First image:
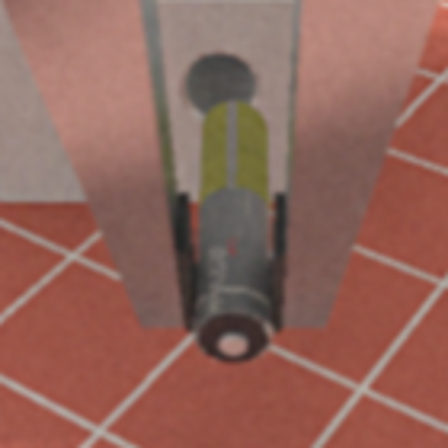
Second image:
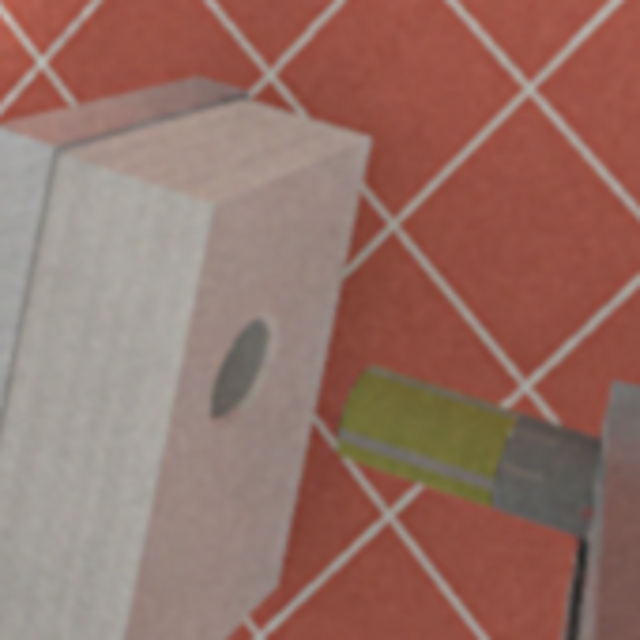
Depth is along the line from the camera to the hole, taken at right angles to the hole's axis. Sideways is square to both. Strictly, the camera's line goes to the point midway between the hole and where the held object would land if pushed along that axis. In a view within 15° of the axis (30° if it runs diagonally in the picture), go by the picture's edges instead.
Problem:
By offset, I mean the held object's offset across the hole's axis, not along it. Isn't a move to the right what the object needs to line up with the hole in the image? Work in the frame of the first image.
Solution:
No
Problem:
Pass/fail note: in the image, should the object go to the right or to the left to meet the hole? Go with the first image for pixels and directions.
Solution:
To the left
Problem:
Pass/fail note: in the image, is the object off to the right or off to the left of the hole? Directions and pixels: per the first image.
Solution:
Off to the right
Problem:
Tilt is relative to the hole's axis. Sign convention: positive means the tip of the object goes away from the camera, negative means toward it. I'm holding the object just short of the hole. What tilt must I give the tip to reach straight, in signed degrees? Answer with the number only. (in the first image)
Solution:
3
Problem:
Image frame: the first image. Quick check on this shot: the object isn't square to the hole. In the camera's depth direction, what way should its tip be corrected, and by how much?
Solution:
Away from the camera, 3°
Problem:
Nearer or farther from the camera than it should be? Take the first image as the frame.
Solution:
nearer
